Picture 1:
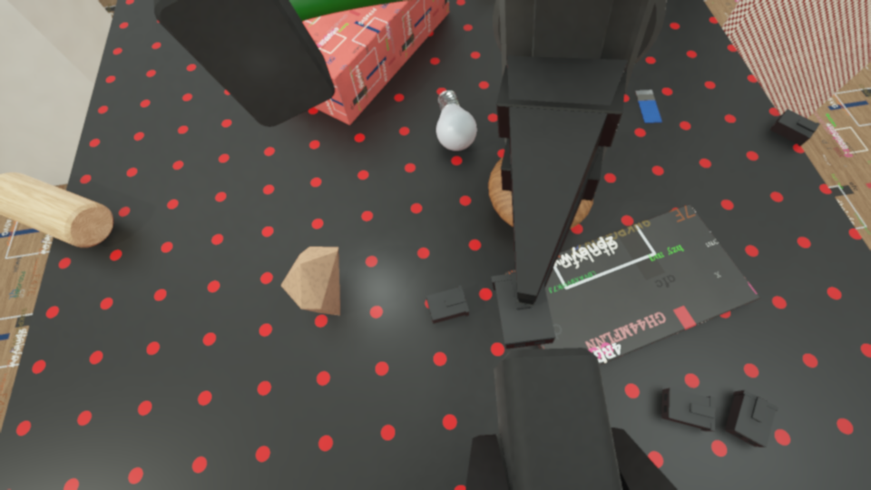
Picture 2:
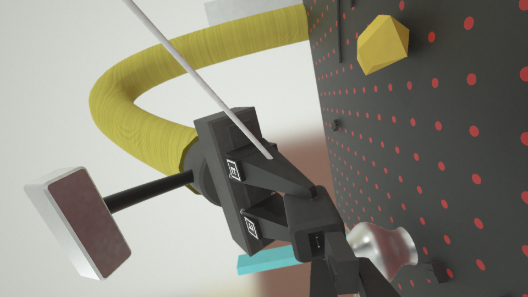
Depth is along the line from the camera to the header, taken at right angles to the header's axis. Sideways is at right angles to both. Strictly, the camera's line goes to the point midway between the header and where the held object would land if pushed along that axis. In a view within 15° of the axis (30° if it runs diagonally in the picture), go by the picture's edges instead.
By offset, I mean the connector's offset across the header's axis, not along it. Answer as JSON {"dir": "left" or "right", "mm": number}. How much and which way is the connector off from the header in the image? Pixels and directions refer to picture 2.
{"dir": "right", "mm": 7}
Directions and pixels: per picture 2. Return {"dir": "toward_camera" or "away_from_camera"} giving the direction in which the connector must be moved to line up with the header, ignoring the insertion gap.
{"dir": "away_from_camera"}
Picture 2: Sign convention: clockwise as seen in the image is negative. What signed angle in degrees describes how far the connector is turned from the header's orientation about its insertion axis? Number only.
-9
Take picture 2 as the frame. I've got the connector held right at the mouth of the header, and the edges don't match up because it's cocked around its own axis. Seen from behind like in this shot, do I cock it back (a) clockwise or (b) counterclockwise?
b
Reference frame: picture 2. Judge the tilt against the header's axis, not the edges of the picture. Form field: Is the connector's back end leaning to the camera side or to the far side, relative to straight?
The back end leans 4° to the camera side.
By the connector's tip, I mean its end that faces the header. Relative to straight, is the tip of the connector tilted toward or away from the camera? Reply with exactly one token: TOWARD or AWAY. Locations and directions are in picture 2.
AWAY
